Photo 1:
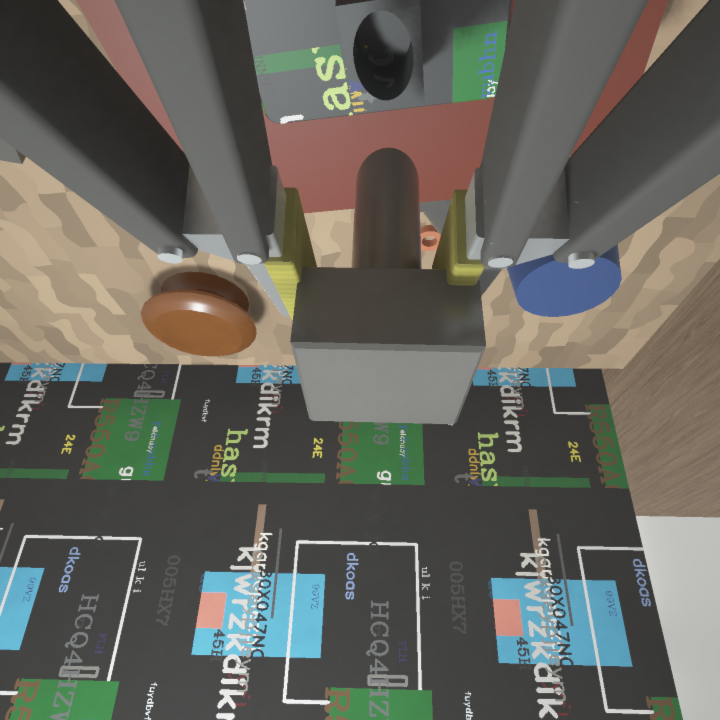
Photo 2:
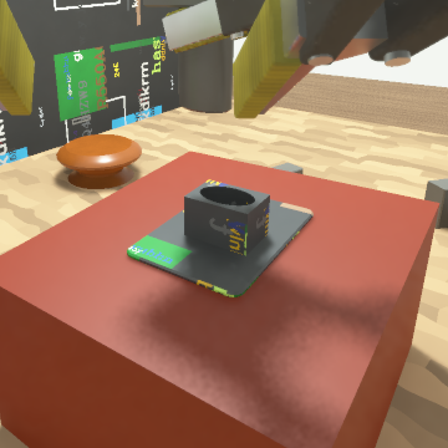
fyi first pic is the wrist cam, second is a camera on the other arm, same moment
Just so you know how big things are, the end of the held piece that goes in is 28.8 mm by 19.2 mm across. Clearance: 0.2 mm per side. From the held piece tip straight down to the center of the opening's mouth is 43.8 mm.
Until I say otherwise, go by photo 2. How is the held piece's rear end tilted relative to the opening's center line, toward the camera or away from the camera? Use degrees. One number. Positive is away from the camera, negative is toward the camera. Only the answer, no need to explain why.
0
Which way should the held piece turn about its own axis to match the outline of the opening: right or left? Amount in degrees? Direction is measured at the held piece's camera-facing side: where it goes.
Right, 8°
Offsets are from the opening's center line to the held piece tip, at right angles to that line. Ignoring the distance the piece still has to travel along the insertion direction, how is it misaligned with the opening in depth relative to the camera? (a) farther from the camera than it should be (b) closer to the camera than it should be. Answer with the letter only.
a
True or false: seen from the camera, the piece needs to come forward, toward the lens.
True
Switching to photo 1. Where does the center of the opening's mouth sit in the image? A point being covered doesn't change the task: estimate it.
(383, 58)
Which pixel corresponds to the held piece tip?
(387, 185)
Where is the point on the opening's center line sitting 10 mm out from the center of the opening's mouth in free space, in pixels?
(383, 77)
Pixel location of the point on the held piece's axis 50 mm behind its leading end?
(385, 321)
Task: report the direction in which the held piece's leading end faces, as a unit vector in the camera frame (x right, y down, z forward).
[0.03, -0.87, 0.49]
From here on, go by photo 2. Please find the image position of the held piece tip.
(204, 107)
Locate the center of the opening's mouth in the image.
(226, 195)
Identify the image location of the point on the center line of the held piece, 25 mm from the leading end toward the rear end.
(205, 56)
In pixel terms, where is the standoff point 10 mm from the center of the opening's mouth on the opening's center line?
(227, 177)
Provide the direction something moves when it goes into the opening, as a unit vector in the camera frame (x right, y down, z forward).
[0.05, 0.94, 0.35]
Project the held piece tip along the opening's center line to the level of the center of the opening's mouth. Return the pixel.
(204, 189)
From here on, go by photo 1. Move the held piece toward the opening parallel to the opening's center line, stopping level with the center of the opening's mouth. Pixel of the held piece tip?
(387, 96)
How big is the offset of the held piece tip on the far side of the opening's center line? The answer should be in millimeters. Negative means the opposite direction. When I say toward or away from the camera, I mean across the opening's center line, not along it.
13.2
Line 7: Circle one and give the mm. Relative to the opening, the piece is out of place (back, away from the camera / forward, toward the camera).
Back, away from the camera, 13.2 mm
